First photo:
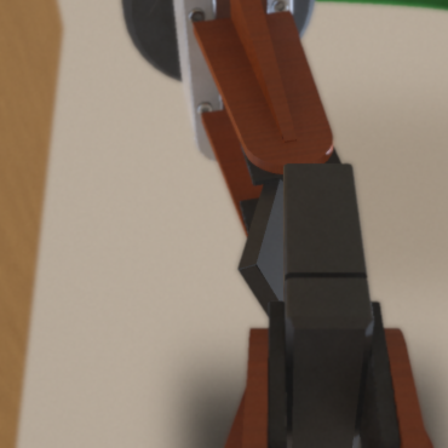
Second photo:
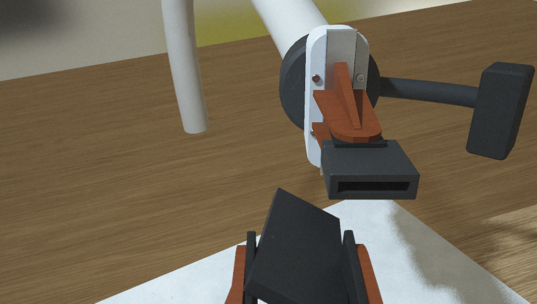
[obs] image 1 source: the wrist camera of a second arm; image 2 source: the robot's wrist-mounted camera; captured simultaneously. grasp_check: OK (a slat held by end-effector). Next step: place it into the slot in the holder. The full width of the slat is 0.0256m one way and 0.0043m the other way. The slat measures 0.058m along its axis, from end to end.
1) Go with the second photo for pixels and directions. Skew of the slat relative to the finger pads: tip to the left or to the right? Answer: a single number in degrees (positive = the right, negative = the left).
7
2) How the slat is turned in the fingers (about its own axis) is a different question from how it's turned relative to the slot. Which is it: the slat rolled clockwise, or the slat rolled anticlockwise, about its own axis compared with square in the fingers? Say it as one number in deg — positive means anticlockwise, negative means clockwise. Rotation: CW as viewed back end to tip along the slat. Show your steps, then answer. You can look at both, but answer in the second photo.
Across its tip, its midline runs from (275, 191) to (336, 222)
Square in the fingers, that would run from (272, 205) to (341, 208)
So it's rolled about 27° clockwise
Answer: -27
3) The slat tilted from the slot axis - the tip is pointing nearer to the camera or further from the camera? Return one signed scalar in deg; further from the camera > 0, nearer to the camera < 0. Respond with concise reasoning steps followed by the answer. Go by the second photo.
If it were straight, the slat would be seen about 34° from end-on
It's seen about 24° from end-on
Its back end leans 34 - 24 = 10° nearer to the camera, so its tip points further from the camera
Answer: 10
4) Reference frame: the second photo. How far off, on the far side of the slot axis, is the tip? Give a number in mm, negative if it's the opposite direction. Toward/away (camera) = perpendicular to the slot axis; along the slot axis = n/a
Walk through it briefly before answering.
The second photo: tip at (306, 207), slot at (373, 187)
The first photo: tip at (275, 313), slot at (315, 233)
Let g be the gap along the axis, d the offset away from the second photo's camera, and s the offset to the right in the second photo
s ≈ -25.7 mm
In the second photo it looks -2.1 mm out along the axis: 0.54 g + 0.83 d + 0.14 s = -2.1
In the first photo it looks -9.0 mm across the axis (right is positive): -0.94 d + 0.34 s = -9.0
Solving: g = 2.3 mm, d = 0.3 mm
Answer: 0.3
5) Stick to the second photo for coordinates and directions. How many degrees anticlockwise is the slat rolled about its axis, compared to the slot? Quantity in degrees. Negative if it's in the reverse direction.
-27
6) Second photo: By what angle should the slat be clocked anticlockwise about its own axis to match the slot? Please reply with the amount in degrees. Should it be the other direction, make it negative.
27
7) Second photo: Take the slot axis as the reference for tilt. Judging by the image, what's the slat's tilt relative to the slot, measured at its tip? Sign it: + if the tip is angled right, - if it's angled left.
3°
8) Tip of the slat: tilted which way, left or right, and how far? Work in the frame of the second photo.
3° to the right
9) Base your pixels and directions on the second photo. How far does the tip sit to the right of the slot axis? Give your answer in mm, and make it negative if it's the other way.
-25.7
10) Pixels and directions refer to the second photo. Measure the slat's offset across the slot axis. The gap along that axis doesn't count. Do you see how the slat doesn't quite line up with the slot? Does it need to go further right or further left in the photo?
It needs to go further right.
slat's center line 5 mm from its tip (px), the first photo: (279, 296)
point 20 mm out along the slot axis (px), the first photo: (310, 162)
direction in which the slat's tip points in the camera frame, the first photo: [-0.19, 0.54, -0.82]
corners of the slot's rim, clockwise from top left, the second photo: (338, 181), (410, 181), (408, 193), (337, 193)
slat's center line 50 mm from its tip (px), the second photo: (298, 289)
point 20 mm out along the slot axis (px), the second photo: (387, 219)
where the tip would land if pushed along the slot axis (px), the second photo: (305, 203)
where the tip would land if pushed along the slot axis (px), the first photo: (275, 323)
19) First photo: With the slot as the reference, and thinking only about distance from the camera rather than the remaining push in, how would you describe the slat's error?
Further from the camera than the target
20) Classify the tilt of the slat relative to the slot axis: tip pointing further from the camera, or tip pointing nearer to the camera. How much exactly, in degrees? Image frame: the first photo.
nearer, 6 degrees
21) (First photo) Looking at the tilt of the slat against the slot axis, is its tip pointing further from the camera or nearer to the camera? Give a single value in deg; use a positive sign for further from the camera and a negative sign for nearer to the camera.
-6
